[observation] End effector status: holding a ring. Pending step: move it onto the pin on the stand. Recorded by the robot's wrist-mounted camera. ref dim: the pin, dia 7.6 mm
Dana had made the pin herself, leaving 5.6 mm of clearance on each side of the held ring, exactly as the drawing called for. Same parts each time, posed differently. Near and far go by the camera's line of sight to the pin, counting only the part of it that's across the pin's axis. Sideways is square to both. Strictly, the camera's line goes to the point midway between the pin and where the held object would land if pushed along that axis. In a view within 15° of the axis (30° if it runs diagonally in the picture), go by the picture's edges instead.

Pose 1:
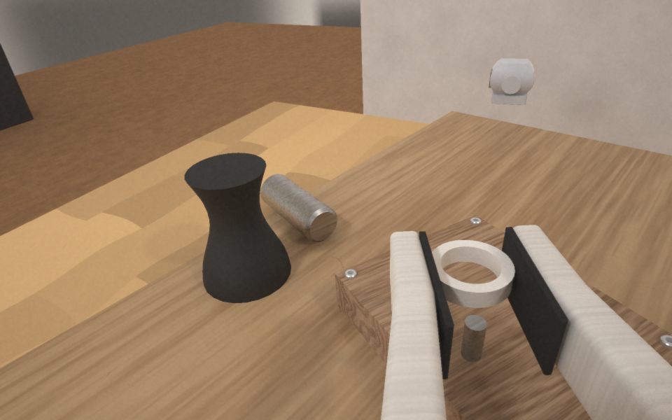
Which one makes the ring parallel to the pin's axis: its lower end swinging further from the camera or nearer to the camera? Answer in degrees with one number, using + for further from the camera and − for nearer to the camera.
0
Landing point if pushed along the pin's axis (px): (462, 325)

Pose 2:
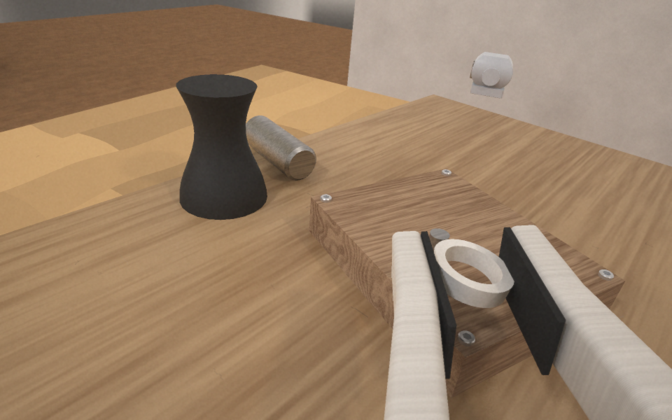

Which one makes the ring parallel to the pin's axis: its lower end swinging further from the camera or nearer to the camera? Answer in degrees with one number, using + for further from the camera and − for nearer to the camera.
4
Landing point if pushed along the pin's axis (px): (464, 284)

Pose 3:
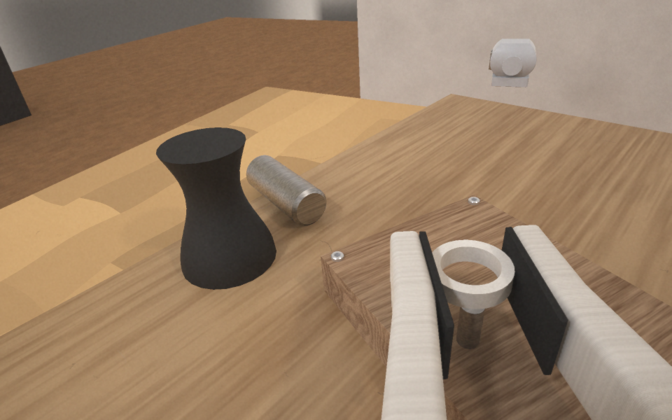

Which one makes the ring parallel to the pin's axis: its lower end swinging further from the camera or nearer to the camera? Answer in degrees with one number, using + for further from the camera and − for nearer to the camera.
-1
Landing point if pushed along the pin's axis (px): (467, 288)
